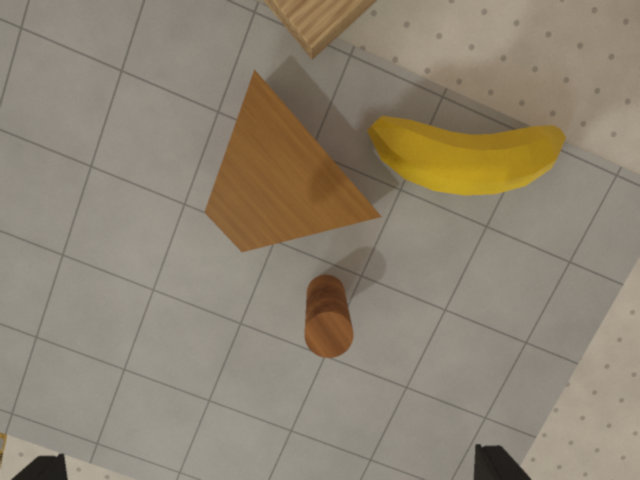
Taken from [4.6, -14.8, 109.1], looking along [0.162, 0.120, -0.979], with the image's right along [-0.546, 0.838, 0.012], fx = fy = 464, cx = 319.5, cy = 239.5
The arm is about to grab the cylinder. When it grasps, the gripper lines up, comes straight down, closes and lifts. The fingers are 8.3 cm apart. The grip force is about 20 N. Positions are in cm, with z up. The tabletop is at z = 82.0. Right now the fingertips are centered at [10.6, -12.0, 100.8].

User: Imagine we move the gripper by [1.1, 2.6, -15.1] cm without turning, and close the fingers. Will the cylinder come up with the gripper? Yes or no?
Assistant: Yes

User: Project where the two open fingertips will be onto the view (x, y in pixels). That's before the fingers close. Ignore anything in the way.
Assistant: [249, 315] and [404, 312]

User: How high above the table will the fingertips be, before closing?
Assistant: 3.7 cm
